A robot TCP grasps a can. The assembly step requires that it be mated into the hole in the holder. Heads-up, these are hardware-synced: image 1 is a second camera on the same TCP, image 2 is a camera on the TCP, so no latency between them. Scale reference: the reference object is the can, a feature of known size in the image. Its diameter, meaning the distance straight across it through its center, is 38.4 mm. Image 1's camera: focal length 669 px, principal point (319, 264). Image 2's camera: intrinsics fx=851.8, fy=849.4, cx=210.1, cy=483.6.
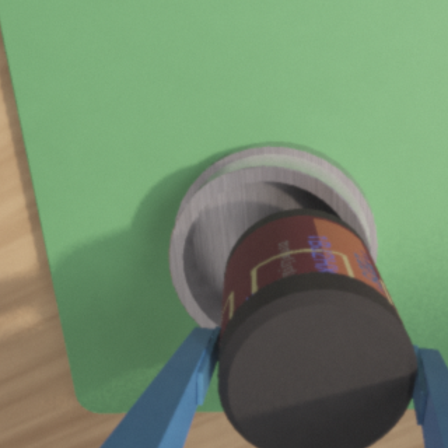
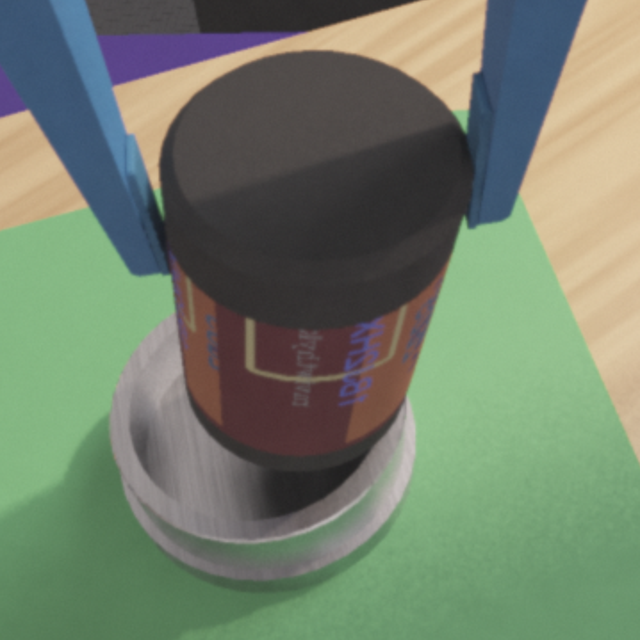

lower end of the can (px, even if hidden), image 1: (299, 276)
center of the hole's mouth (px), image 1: (269, 266)
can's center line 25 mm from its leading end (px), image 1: (307, 321)
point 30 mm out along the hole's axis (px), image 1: (255, 315)
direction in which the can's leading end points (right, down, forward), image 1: [-0.10, -0.38, 0.92]
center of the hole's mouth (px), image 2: (253, 402)
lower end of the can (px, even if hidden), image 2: (294, 378)
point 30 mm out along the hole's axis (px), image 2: (225, 302)
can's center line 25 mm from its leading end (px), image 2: (302, 288)
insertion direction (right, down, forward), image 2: [0.18, 0.42, 0.89]
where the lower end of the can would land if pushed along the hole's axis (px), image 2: (297, 395)
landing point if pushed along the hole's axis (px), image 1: (300, 268)
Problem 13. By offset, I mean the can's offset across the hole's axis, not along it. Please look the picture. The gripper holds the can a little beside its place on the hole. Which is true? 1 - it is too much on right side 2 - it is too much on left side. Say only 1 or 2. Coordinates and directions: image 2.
1
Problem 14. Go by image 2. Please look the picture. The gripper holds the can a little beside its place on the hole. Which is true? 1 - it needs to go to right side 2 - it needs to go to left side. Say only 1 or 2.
2
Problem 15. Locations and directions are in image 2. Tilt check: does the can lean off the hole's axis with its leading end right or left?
left
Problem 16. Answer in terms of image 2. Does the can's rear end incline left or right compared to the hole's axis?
right
